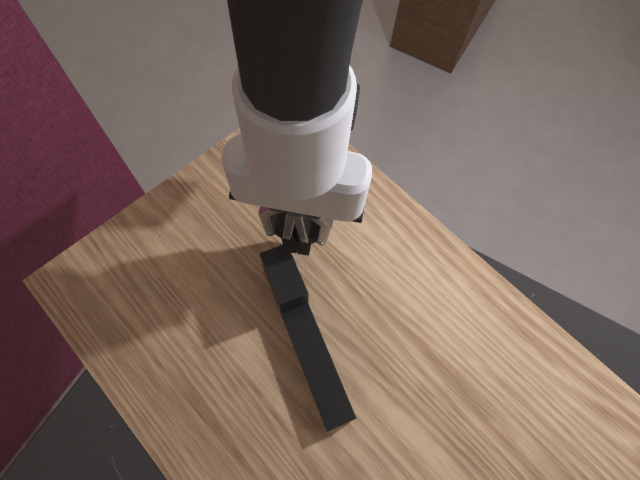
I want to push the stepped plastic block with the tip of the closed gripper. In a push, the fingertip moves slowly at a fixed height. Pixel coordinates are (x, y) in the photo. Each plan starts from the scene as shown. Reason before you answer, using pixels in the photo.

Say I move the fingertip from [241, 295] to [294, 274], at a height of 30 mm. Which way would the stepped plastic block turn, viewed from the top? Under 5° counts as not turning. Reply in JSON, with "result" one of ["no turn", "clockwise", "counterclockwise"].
Center of mass: [298, 316]
Looking along the push, its line passes 32 mm left of the center of mass.
Pushing on the left turns it clockwise.
Answer: {"result": "clockwise"}

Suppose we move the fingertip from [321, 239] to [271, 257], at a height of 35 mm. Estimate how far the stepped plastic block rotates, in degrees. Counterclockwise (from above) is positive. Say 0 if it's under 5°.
Center of mass: [298, 316]
Looking along the push, its line passes 53 mm right of the center of mass.
Pushing on the right turns it counterclockwise.
Answer: 21

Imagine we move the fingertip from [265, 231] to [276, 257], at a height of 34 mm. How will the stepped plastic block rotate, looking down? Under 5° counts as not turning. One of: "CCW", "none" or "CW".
Center of mass: [298, 316]
The line of the push goes through the center of mass.
That leaves almost no lever to turn it.
Answer: none

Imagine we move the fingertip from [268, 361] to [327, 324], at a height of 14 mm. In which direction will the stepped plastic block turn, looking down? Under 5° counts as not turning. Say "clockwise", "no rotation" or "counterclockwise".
Center of mass: [298, 316]
Looking along the push, its line passes 18 mm right of the center of mass.
Pushing on the right turns it counterclockwise.
Answer: counterclockwise

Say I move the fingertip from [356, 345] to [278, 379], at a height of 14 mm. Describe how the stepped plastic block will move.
Center of mass: [298, 316]
Looking along the push, its line passes 42 mm left of the center of mass.
Pushing on the left turns it clockwise.
Answer: It slides, and turns clockwise by about 40° (seen from above).
